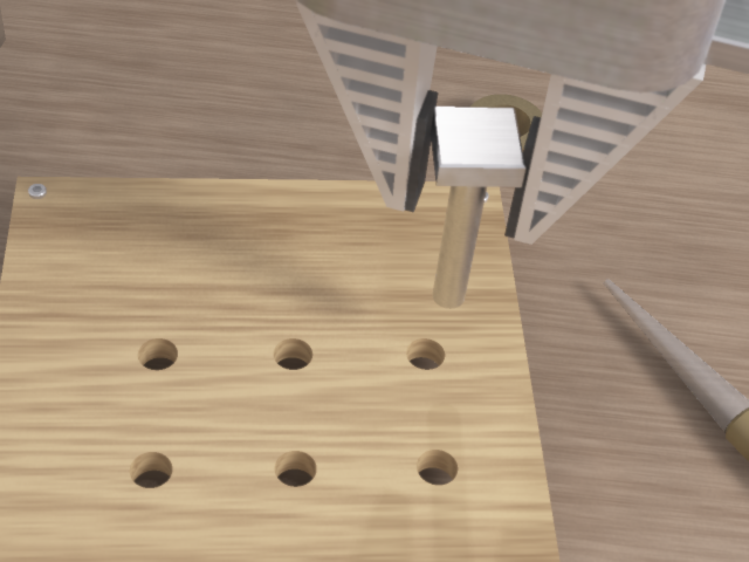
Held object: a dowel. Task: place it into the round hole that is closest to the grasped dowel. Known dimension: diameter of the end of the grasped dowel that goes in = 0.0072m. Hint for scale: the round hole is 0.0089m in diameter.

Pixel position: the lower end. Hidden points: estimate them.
(448, 297)

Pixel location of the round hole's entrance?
(425, 353)

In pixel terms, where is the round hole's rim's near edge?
(422, 369)

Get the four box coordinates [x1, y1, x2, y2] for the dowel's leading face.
[434, 287, 461, 308]

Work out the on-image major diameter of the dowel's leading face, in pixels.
27 px

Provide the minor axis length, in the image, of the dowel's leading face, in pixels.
21 px

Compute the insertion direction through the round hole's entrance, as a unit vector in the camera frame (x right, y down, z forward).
[-0.08, 0.64, 0.76]

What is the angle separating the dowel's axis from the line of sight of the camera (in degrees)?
40°

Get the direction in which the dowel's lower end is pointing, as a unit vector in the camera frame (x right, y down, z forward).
[-0.08, 0.64, 0.76]

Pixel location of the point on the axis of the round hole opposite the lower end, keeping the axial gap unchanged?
(434, 303)

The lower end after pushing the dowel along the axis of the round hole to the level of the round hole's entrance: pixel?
(439, 347)

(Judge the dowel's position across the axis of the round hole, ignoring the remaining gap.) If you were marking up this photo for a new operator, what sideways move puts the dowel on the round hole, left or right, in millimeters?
Left, 3 mm

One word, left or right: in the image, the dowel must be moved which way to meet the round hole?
left

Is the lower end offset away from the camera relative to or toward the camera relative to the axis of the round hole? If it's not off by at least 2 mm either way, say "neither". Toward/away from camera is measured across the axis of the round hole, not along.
away

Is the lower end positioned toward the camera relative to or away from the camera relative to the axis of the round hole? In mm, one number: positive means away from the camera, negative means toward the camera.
2
